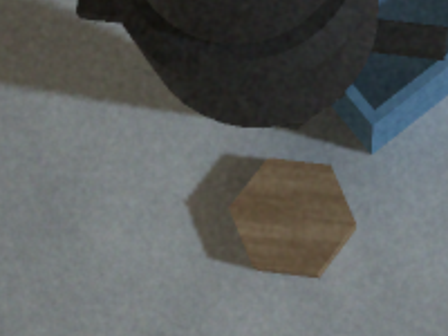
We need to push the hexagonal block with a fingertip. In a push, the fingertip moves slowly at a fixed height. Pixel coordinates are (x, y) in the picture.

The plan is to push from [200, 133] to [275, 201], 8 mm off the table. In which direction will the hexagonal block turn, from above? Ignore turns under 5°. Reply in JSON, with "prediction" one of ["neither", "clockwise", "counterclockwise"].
{"prediction": "neither"}
